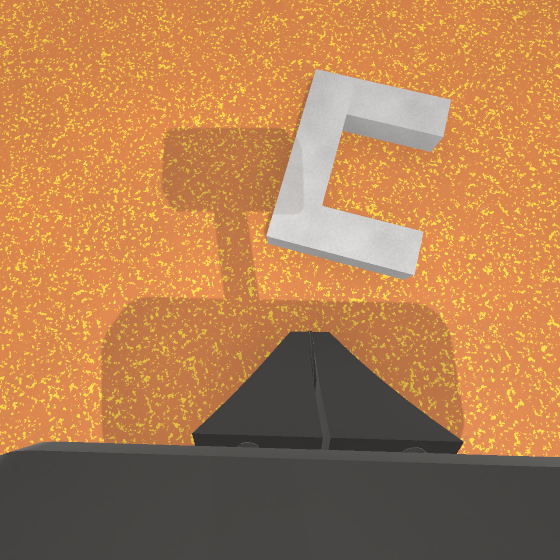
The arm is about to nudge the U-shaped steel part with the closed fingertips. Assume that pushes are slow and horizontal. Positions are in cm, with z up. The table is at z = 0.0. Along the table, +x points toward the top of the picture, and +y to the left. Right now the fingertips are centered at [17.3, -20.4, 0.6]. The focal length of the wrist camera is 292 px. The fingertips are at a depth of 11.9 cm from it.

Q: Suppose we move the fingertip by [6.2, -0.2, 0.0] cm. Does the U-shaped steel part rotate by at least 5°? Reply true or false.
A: true

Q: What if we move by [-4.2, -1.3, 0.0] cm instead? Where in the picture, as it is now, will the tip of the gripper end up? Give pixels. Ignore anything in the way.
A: [344, 449]

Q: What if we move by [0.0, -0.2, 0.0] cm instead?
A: [314, 338]

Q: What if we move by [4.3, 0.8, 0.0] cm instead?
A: [289, 236]
